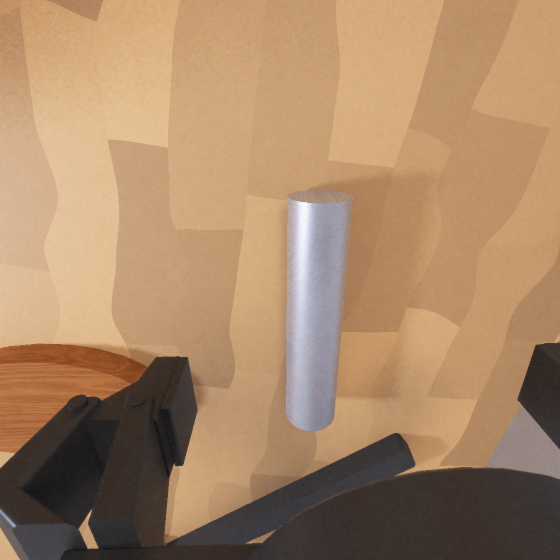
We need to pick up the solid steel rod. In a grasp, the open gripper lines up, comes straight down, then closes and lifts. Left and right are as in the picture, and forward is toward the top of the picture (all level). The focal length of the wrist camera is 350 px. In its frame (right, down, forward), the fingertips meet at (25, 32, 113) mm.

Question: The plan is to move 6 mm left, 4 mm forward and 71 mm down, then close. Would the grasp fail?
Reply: Yes.
